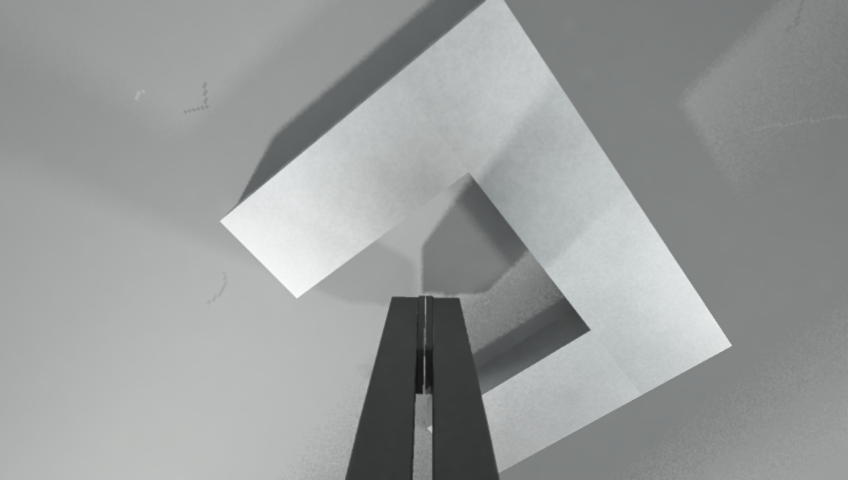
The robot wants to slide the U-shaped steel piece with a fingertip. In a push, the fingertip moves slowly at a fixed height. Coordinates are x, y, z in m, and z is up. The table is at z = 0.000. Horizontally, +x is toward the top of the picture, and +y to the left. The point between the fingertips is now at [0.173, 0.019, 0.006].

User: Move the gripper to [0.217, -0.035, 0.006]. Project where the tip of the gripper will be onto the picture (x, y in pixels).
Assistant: [662, 150]

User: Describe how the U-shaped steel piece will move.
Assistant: It slides along with almost no turn.

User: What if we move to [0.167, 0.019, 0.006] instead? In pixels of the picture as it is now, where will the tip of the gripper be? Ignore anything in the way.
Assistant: [425, 335]

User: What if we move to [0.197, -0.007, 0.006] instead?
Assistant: [530, 232]

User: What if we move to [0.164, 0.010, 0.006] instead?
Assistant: [456, 346]
